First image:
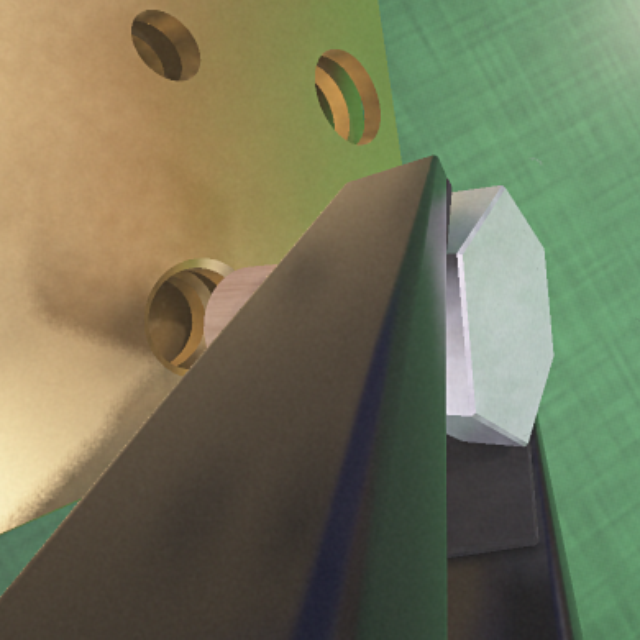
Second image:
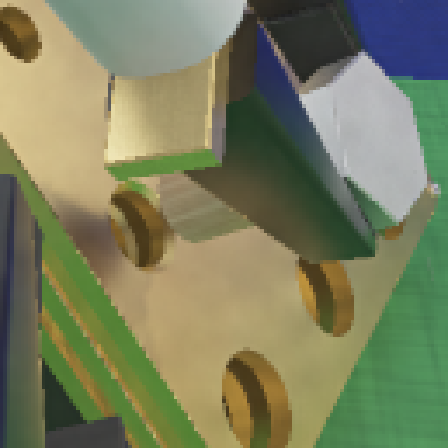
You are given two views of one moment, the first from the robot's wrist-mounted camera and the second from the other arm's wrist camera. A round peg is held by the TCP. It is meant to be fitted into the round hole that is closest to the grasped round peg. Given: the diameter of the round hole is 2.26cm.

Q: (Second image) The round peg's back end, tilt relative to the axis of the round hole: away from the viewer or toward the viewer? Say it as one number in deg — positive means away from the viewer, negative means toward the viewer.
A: -2.2
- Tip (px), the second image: [187, 200]
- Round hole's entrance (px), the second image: [143, 226]
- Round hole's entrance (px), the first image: [205, 317]
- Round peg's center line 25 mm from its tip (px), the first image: [353, 319]
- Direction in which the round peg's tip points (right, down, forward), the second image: [-0.67, 0.22, 0.71]
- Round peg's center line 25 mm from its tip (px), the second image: [266, 174]
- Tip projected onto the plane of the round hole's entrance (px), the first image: [196, 327]
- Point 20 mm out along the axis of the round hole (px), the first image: [267, 310]
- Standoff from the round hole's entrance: 18 mm

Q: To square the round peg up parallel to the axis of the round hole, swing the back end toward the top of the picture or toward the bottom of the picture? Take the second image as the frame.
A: Up

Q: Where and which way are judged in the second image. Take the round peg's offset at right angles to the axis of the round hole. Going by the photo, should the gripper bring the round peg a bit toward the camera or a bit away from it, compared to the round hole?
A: A bit away from the camera, 2 mm.
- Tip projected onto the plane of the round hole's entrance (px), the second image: [135, 222]
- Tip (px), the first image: [253, 322]

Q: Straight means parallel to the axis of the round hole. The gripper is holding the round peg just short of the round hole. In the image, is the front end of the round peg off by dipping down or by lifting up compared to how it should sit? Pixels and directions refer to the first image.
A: up
